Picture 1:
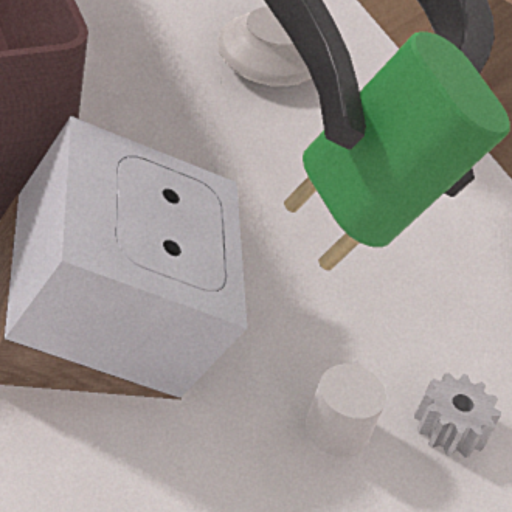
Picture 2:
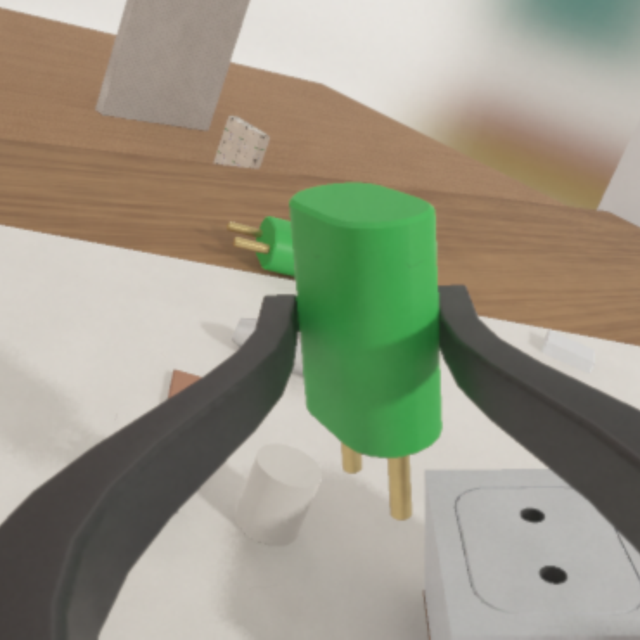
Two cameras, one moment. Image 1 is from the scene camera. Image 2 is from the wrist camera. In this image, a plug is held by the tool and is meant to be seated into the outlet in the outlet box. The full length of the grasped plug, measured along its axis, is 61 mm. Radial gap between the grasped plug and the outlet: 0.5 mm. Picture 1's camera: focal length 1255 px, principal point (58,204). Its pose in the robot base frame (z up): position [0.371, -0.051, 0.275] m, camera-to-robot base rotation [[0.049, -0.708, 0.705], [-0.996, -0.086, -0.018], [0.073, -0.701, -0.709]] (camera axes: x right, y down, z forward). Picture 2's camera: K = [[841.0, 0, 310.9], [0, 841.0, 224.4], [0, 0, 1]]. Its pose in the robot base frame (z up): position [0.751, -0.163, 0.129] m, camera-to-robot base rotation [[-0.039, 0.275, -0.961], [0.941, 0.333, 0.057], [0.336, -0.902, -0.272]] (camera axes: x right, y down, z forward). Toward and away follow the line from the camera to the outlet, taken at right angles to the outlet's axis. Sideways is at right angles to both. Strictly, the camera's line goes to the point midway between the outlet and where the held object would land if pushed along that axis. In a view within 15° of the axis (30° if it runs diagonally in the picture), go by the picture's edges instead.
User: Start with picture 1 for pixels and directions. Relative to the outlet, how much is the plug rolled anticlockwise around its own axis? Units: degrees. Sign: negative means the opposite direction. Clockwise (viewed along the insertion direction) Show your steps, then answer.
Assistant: Across its tip, its midline runs from (285,201) to (328,271)
Matched to the outlet, that would run from (302,204) to (310,268)
So it's rolled about 29° anticlockwise
Final answer: 29
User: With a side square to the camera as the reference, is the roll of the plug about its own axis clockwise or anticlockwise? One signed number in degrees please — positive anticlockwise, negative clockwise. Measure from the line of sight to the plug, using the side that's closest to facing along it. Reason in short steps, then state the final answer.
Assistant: Across its tip, its midline runs from (285,201) to (328,271)
Square to the camera, that would run from (274,205) to (338,266)
So it's rolled about 26° clockwise
Final answer: -26
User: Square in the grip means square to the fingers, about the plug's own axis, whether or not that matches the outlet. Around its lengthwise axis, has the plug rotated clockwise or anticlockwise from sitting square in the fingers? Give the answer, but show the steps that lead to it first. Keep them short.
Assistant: Across its tip, its midline runs from (285,201) to (328,271)
Square in the fingers, that would run from (302,204) to (310,268)
So it's rolled about 29° anticlockwise
Final answer: anticlockwise
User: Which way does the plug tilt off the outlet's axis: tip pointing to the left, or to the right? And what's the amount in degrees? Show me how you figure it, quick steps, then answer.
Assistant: Tip at (306,235)
50 mm back along its center line: (431,111)
If it were straight, that would be at (425,109)
The difference has a component of 6.7 px to the right
At about 4.26 px/mm, that's 6.7 / 4.26 = 1.6 mm
Its back end leans asin(1.6 / 50) = 2° that way, so its tip points to the left
Final answer: 2° left
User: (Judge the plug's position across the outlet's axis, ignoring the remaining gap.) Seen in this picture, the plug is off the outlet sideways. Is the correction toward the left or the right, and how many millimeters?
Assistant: Toward the left, 29.1 mm
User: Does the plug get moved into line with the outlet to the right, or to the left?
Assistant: left
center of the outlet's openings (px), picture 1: (171,221)
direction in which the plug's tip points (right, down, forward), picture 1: [-0.47, 0.61, 0.64]
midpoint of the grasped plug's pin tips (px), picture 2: (375,491)
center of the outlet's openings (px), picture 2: (542,543)
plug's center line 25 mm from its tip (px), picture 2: (369,379)
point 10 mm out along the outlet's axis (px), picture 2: (544,500)
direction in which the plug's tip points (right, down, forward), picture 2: [0.07, 0.96, 0.27]
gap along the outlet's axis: 12.4 mm
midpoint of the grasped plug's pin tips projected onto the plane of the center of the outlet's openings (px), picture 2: (376,544)
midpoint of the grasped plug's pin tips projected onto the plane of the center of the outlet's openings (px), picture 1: (280,263)
